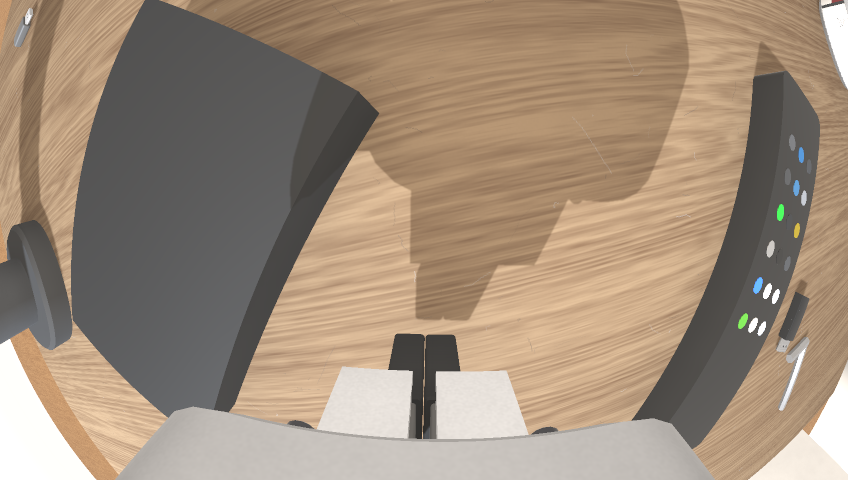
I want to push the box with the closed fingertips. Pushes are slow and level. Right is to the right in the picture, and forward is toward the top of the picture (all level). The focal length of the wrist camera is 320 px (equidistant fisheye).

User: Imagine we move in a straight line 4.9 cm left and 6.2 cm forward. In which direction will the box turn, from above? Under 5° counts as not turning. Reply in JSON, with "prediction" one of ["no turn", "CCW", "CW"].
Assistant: {"prediction": "CCW"}
